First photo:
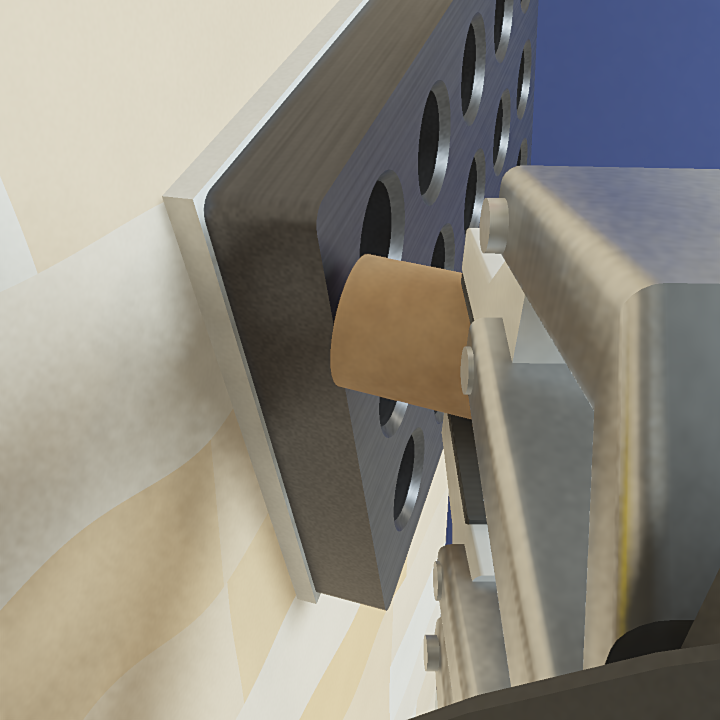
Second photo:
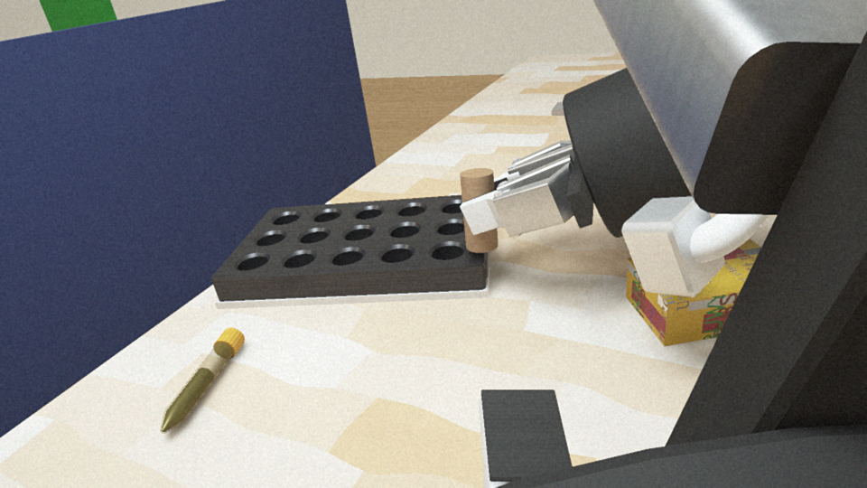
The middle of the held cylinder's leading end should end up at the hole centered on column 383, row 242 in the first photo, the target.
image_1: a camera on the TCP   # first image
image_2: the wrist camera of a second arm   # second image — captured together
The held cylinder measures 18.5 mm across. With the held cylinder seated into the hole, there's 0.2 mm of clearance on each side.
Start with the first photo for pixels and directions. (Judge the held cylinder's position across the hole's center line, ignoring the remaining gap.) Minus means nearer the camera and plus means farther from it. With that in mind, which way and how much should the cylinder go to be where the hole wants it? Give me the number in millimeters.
+17.2 mm
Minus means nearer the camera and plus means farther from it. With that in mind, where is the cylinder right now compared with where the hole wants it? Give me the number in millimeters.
-17.2 mm
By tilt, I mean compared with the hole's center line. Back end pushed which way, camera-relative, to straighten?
Toward the camera.
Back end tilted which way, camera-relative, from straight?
Away from the camera.
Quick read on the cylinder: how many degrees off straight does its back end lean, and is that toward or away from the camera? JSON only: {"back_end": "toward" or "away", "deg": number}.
{"back_end": "away", "deg": 2.9}
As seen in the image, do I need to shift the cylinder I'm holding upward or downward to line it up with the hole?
upward
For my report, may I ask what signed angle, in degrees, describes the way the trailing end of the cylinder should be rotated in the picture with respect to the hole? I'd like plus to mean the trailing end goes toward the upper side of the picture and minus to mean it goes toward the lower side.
+4.3°
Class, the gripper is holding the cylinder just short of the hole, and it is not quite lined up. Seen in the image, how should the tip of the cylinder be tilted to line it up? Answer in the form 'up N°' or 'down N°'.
down 4.3°
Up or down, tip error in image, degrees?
Up 4.3°
